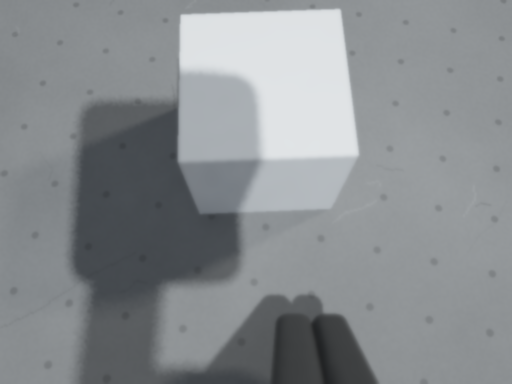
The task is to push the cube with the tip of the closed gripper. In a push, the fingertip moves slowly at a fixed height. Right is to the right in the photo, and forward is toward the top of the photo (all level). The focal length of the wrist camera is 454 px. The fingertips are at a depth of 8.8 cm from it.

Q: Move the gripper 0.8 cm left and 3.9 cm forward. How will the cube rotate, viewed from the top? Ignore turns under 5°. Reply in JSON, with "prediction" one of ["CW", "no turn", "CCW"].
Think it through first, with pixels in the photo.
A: The push goes from (309, 347) to (267, 162).
In the photo, it goes mostly up.
The center of mass is at (263, 121). Projected to the push's height, it's at (262, 134).
The push's line passes through the center of mass.
Pushing up, through the center of mass, slides it with almost no turn.
Answer: {"prediction": "no turn"}
